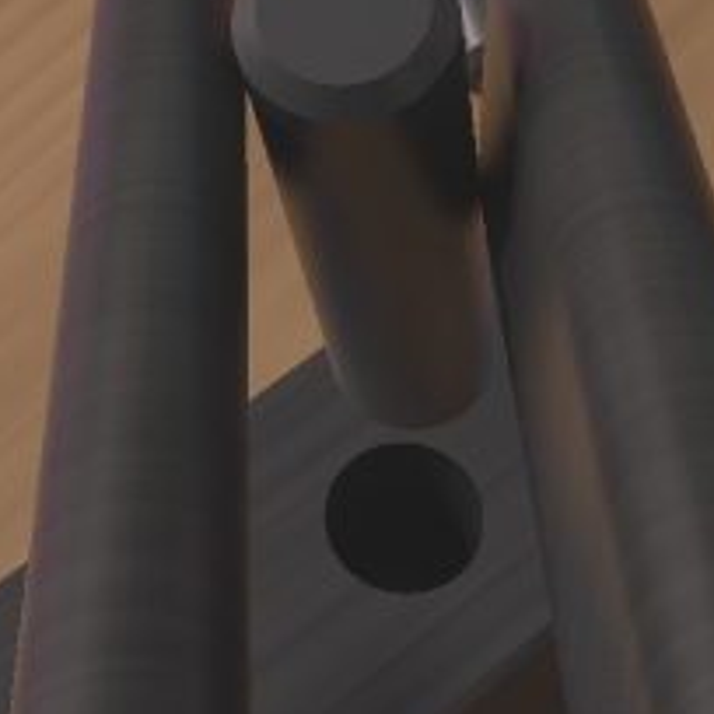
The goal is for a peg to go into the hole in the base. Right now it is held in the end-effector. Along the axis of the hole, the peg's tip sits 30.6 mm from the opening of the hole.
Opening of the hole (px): (404, 516)
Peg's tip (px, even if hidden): (414, 355)
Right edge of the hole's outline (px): (484, 523)
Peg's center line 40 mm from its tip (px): (355, 66)
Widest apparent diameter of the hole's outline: 160 px
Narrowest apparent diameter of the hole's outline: 150 px
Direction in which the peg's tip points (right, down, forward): [0.14, 0.48, 0.87]
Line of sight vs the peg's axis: 19°
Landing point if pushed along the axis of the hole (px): (402, 546)
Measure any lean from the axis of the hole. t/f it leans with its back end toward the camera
true
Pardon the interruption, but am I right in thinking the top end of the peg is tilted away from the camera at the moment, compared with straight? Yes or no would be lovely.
No
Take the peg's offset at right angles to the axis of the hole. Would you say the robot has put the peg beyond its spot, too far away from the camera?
No
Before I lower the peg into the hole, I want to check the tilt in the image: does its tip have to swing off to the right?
No
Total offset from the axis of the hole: 2.3 mm
